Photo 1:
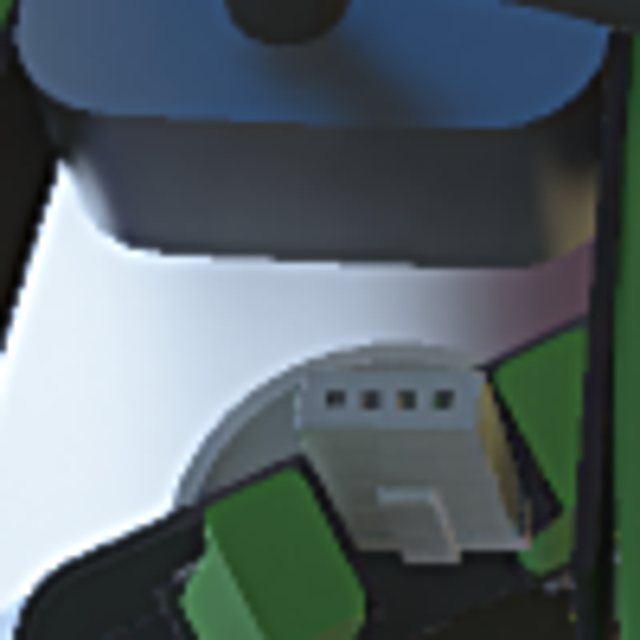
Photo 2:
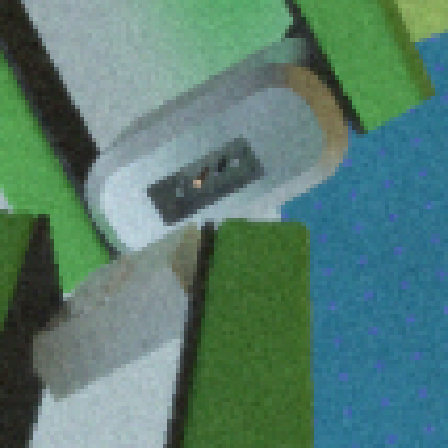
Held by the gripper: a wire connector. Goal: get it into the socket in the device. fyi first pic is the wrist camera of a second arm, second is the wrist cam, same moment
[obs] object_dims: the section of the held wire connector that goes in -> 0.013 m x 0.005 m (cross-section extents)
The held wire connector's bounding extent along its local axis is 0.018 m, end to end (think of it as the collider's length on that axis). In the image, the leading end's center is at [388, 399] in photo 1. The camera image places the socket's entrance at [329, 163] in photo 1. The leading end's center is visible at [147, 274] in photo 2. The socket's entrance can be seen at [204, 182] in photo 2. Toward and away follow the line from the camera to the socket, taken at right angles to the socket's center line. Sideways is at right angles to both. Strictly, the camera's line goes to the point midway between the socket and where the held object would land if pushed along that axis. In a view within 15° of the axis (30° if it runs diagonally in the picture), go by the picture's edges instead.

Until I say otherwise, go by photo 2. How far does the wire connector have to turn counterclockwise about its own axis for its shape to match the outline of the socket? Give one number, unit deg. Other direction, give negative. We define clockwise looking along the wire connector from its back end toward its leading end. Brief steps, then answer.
Across its leading end, its midline runs from [133, 252] to [162, 297]
Matched to the socket, that would run from [133, 252] to [162, 297]
So it's rolled about 0°
So: 0

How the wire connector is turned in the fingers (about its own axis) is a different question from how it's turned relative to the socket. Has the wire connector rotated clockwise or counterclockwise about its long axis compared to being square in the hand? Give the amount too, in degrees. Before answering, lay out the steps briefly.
Across its leading end, its midline runs from [133, 252] to [162, 297]
Square in the fingers, that would run from [147, 248] to [148, 300]
So it's rolled about 31° counterclockwise
So: Counterclockwise, 31°

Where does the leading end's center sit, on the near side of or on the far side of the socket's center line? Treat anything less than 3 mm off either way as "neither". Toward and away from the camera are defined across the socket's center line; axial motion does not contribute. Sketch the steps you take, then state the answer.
Photo 2: leading end at [147, 274], socket at [204, 182]
Photo 1: leading end at [388, 399], socket at [329, 163]
Let g be the gap along the axis, d the offset away from photo 2's camera, and s the offset to the right in photo 2
s ≈ 0.0 mm
In photo 2 it looks 10.1 mm out along the axis: 0.34 g + 0.94 d = 10.1
In photo 1 it looks 16.8 mm out along the axis: 0.57 g - 0.6 d - 0.56 s = 16.8
Solving: g = 29.5 mm, d = 0.1 mm
So: neither

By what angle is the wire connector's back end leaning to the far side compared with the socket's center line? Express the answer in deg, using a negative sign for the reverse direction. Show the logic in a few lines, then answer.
If it were straight, the wire connector would be seen about 24° from end-on
It's seen about 19° from end-on
Its back end leans 24 - 19 = 5° to the near side, so its leading end points to the far side
So: -5

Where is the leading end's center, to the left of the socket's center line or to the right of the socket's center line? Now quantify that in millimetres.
0.0 mm
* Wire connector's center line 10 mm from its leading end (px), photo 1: [416, 468]
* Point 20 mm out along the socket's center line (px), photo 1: [372, 332]
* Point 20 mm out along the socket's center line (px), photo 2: [169, 240]
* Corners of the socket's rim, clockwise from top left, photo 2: [143, 189], [242, 134], [267, 174], [167, 228]
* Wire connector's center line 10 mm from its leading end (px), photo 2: [128, 307]
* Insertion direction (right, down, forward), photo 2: [0.06, -0.19, 0.98]
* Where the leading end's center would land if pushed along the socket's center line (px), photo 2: [204, 182]
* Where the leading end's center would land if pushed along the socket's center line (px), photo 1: [327, 163]

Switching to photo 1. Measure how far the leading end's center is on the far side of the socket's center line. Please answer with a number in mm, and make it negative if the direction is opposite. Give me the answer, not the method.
0.1
